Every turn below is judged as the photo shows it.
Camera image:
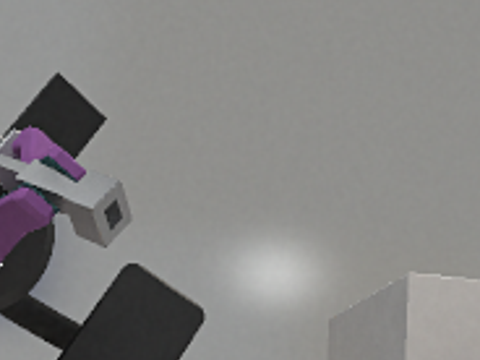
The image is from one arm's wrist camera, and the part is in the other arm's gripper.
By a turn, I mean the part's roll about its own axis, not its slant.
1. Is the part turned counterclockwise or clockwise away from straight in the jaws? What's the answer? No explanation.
clockwise
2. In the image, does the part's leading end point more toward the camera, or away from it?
toward
